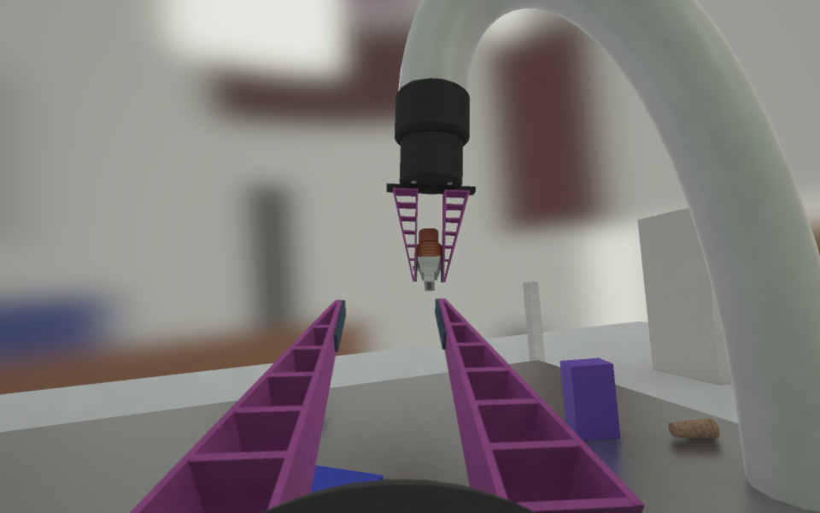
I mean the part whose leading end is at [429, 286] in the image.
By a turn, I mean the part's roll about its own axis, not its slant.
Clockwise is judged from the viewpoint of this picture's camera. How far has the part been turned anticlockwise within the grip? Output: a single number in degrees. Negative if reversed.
6.5
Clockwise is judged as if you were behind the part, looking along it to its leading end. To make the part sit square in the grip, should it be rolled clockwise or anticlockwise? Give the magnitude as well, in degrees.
6.5° anticlockwise
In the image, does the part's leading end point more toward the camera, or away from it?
toward
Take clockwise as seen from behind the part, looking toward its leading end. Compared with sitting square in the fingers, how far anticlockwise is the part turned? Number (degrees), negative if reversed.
-6.5
